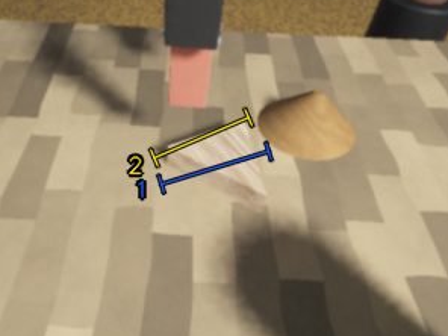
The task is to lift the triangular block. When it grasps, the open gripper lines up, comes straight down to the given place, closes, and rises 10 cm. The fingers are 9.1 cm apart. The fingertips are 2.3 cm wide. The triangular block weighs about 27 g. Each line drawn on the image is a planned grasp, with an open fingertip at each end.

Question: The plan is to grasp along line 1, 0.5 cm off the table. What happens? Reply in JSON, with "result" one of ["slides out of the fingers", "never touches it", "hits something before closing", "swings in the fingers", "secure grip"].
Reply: {"result": "secure grip"}
